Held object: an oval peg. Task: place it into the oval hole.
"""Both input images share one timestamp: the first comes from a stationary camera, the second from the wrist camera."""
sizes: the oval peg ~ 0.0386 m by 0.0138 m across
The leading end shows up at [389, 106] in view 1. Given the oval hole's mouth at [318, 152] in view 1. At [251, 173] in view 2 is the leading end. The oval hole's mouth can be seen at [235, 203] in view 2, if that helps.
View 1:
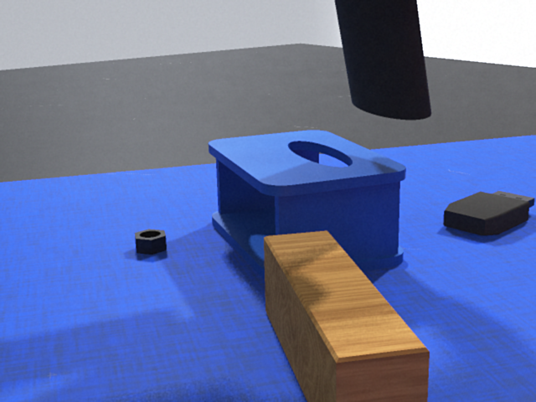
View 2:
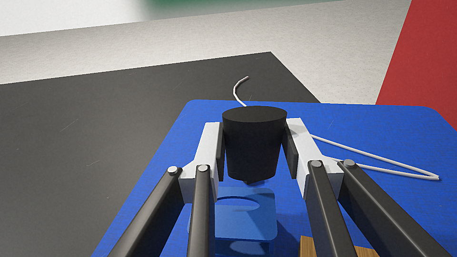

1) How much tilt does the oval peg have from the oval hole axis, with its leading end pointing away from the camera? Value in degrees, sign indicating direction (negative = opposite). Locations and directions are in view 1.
7

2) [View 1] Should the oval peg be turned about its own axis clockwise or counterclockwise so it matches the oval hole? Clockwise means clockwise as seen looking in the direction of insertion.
clockwise

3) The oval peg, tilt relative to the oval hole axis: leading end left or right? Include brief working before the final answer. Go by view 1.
Leading end at [389, 106]
30 mm back along its center line: [374, 8]
If it were straight, that would be at [391, 5]
The difference has a component of 17.5 px left
At about 3.46 px/mm, that's 17.5 / 3.46 = 5.1 mm
Its upper end leans asin(5.1 / 30) = 10° that way, so its leading end points right
Answer: right

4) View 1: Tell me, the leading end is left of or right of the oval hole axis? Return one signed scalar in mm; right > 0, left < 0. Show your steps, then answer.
Leading end at [389, 106], oval hole at [318, 152]
Gap along the axis ≈ 15.3 mm
Pushed straight in, it lands at [388, 155]
Its miss has a component of 69.5 px right
Scale that way ≈ 3.2 px/mm
Offset = 69.5 / 3.2 = 21.7 mm
Answer: 21.7

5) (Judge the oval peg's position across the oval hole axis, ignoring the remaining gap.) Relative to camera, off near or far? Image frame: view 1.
Near

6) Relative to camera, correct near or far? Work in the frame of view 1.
Far
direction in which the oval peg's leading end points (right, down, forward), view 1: [0.20, 0.90, 0.39]
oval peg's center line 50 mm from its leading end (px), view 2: [253, 133]
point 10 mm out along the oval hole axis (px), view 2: [234, 195]
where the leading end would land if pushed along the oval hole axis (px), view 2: [251, 186]

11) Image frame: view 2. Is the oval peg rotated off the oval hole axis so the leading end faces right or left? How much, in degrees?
left, 1 deg
